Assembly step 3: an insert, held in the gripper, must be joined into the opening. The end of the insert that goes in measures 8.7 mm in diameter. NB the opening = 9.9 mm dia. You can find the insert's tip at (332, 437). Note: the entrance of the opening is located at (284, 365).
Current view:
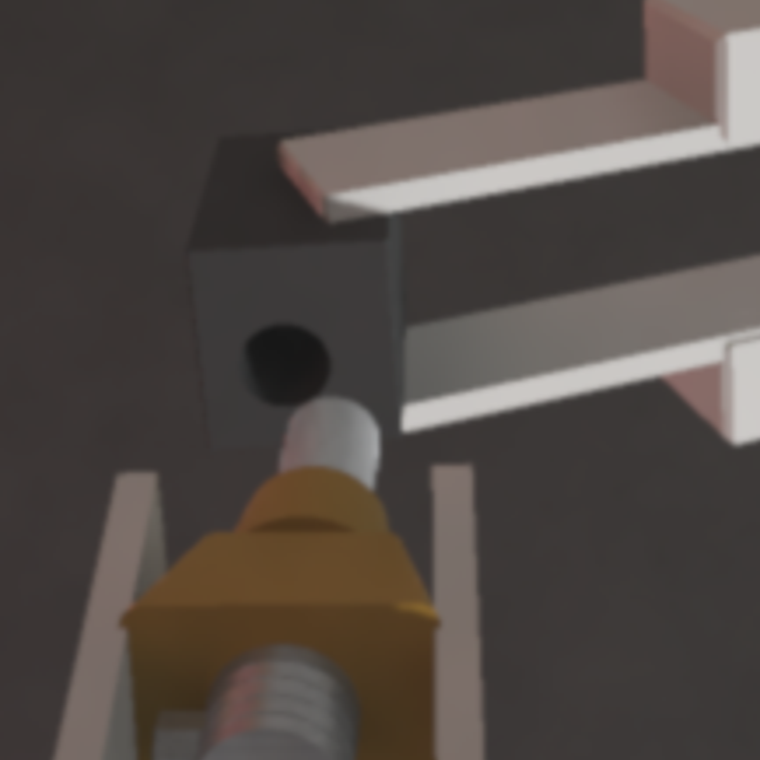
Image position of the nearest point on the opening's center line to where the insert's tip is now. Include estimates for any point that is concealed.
(265, 492)

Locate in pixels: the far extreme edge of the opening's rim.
(280, 406)

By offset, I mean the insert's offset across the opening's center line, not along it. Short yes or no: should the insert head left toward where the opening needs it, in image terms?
Yes

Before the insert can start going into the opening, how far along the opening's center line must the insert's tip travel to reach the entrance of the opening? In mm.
27 mm

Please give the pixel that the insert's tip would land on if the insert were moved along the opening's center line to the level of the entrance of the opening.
(344, 317)

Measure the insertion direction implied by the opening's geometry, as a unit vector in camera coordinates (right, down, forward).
[-0.03, -0.31, 0.95]

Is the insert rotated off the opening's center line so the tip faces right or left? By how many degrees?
Right, 2°

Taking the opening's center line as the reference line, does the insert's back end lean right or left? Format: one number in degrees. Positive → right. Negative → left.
-2

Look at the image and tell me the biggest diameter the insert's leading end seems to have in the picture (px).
88 px

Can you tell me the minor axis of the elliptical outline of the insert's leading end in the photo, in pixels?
79 px

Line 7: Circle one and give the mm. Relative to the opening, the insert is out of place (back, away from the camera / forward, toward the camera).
Forward, toward the camera, 6 mm

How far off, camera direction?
6 mm too close to the camera.

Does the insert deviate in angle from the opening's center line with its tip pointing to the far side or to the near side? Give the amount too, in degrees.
Far side, 1°
